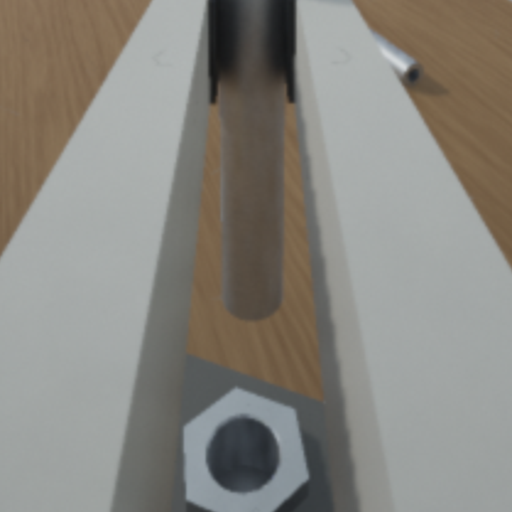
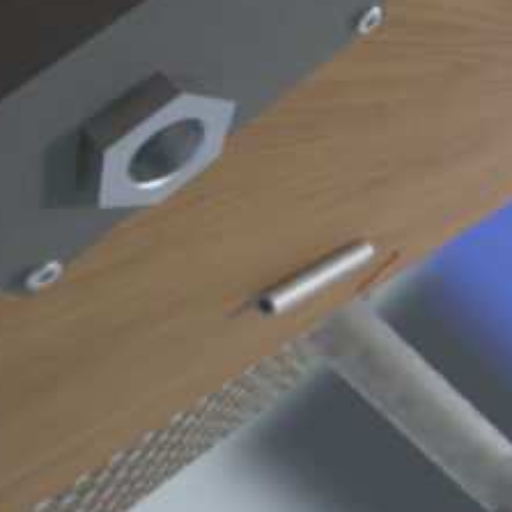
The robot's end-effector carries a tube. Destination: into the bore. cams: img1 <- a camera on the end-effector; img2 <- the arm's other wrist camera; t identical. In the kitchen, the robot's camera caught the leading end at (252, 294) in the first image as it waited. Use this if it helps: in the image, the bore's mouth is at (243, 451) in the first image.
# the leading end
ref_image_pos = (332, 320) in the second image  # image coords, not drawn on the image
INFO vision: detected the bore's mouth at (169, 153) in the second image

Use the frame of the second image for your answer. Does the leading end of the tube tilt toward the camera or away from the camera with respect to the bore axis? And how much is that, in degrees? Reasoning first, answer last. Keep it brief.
If it were straight, the tube would be seen about 82° from end-on
It's seen about 82° from end-on
Its back end leans 82 - 82 = 0°
Answer: 0°
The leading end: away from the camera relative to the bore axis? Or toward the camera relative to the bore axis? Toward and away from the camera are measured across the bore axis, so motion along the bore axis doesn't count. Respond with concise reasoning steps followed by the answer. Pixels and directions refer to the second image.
The second image: leading end at (332, 320), bore at (169, 153)
The first image: leading end at (252, 294), bore at (243, 451)
Let g be the gap along the axis, d the offset away from the second image's camera, and s the offset downward in the second image
s ≈ 1.4 mm
In the second image it looks 31.7 mm out along the axis: 0.91 g + 0.41 d = 31.7
In the first image it looks 21.5 mm out along the axis: 0.61 g + 0.75 d - 0.26 s = 21.5
Solving: g = 34.3 mm, d = 1.3 mm
Answer: away
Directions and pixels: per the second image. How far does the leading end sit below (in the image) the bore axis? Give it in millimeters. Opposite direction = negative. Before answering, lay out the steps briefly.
Leading end at (332, 320), bore at (169, 153)
Gap along the axis ≈ 34.3 mm
Pushed straight in, it lands at (165, 162)
Its miss has a component of 9.2 px down in the image
Scale that way ≈ 6.65 px/mm
Offset = 9.2 / 6.65 = 1.4 mm
Answer: 1.4
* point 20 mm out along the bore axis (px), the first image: (243, 364)
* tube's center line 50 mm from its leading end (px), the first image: (252, 38)
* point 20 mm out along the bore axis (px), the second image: (270, 248)
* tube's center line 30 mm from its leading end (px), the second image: (465, 445)
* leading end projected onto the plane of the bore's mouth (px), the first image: (252, 447)
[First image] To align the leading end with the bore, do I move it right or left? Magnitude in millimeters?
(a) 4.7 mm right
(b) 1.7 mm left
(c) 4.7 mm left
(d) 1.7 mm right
b
